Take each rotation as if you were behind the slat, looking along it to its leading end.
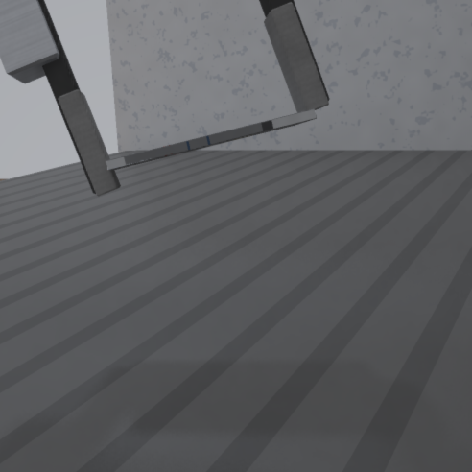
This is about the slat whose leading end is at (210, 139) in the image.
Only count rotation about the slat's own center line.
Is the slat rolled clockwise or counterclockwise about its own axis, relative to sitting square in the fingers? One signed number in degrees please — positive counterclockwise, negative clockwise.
+8
